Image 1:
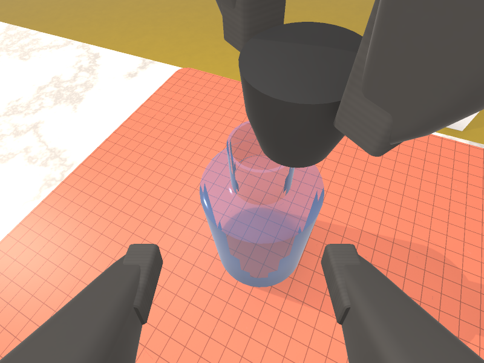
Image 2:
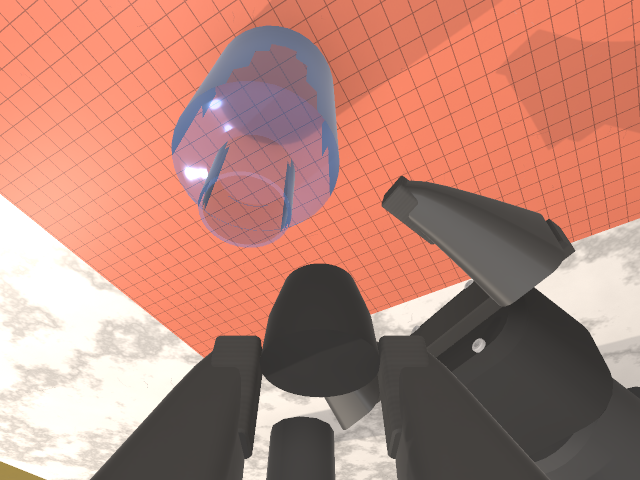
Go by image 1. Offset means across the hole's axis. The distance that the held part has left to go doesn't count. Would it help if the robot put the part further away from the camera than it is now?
Yes

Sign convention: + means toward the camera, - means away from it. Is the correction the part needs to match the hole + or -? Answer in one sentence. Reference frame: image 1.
The correction is -.

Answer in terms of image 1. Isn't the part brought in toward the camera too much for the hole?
Yes

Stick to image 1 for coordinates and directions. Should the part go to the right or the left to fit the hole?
It should go to the left.

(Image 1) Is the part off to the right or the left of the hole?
It's off to the right.
